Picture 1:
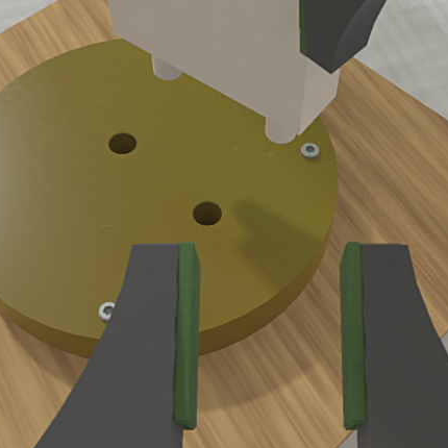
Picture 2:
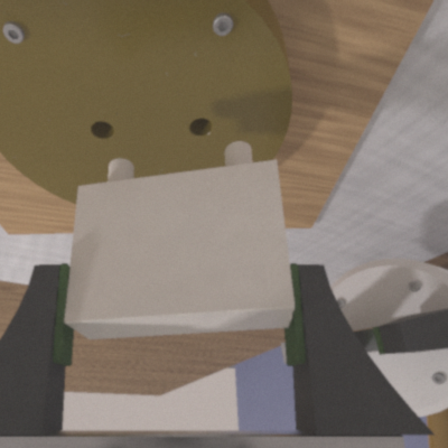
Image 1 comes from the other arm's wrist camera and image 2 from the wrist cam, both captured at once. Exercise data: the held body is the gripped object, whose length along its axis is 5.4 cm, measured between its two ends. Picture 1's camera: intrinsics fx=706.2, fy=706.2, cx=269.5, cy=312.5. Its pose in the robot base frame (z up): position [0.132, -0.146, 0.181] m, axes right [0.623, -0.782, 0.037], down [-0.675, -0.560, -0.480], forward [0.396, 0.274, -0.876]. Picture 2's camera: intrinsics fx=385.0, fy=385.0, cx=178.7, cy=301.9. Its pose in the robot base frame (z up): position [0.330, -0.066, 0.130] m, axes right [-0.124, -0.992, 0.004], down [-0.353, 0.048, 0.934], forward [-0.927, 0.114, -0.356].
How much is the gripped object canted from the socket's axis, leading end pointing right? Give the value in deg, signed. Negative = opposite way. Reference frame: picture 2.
-0.1
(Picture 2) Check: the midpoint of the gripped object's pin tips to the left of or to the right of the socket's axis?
Right
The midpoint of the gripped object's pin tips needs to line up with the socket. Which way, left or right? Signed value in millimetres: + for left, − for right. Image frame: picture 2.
+9
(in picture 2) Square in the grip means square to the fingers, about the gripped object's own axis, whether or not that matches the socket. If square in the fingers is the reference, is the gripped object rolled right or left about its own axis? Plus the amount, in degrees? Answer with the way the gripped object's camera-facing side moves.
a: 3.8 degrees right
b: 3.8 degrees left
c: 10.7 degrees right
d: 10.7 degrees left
d
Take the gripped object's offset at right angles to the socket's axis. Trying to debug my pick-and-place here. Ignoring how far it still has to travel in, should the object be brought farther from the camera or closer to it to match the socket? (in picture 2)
Farther
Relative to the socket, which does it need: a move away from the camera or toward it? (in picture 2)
away
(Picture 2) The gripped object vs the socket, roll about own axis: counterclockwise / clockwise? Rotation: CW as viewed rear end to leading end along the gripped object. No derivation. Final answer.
Counterclockwise
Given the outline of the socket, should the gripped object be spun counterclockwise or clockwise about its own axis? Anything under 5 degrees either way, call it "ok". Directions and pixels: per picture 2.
Clockwise
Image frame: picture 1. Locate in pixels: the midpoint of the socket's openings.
(163, 177)
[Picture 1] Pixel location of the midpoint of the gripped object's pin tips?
(223, 101)
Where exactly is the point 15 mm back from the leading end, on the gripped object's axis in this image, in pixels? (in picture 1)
(222, 55)
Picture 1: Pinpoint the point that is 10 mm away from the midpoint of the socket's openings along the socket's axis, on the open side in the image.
(160, 153)
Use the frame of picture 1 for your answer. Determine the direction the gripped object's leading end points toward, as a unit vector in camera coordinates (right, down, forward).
[-0.04, 0.48, 0.87]
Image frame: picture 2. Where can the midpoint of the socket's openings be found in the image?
(151, 129)
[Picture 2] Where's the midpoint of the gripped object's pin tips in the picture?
(178, 157)
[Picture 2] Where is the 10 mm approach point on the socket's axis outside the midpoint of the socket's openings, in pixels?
(151, 150)
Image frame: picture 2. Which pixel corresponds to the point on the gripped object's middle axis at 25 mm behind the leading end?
(178, 227)
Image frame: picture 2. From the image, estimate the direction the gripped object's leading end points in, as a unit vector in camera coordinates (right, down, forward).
[-0.01, -0.93, 0.36]
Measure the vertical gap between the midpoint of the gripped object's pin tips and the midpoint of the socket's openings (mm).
27
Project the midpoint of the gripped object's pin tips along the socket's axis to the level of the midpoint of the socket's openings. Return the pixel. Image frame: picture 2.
(177, 93)
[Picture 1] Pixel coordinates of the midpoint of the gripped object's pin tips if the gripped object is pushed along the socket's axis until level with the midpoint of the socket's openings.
(225, 168)
